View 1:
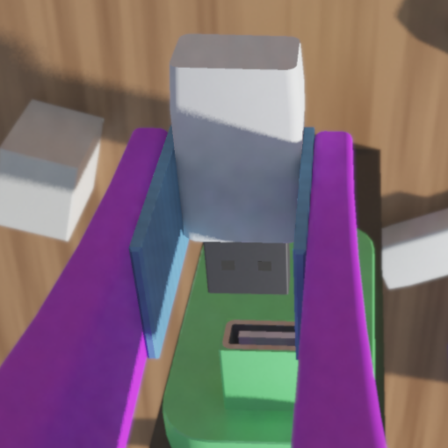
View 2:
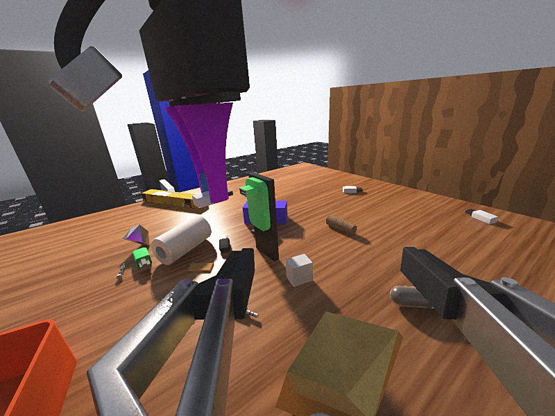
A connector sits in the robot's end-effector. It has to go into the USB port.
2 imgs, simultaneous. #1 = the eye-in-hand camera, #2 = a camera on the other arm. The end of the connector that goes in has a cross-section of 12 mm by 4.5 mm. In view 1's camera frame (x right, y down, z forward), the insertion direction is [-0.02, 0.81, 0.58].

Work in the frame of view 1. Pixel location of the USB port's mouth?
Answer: (266, 335)

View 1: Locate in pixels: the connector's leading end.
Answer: (249, 285)

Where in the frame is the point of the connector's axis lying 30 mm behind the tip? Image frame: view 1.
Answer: (239, 110)

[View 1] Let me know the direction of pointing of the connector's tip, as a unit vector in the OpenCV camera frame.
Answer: [-0.03, 0.82, 0.58]

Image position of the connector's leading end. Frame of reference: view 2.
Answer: (230, 191)

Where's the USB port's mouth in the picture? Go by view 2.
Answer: (243, 192)

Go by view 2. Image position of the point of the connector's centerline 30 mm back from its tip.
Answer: (203, 199)

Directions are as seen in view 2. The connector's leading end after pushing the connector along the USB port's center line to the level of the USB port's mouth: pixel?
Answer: (243, 188)

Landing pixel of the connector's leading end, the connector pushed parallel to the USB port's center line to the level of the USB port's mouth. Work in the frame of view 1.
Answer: (254, 358)

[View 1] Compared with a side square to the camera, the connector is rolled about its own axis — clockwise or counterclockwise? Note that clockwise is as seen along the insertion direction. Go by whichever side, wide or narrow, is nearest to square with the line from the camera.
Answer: clockwise

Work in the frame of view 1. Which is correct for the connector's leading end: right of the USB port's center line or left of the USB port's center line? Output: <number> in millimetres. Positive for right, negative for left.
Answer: -2

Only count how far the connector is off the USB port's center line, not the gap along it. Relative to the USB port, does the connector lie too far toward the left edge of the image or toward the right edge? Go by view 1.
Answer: It lies too far toward the left edge.

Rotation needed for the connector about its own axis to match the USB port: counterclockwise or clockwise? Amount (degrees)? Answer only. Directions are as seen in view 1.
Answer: clockwise, 1°

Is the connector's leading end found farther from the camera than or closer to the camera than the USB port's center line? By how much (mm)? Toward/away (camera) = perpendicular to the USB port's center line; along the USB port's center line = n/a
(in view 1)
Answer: closer, 5 mm

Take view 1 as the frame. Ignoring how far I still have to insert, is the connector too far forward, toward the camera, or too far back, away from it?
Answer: It's too far forward.
